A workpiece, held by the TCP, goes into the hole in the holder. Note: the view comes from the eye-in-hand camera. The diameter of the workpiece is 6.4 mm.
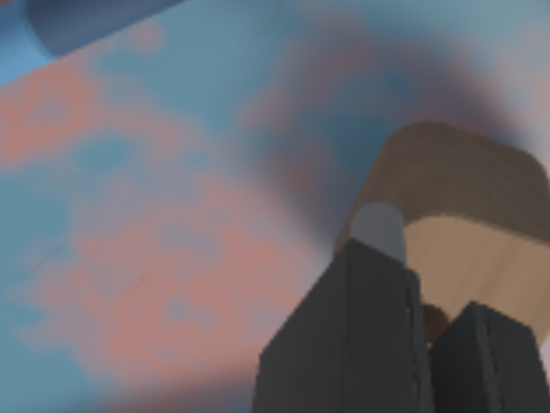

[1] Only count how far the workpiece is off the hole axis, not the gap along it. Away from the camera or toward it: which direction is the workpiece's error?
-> Toward the camera.
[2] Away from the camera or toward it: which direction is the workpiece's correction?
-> Away from the camera.
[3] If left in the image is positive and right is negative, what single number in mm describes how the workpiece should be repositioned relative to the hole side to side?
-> -4.5 mm
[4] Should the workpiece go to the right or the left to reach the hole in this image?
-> The right
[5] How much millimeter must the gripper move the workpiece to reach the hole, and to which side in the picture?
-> 4.5 mm to the right
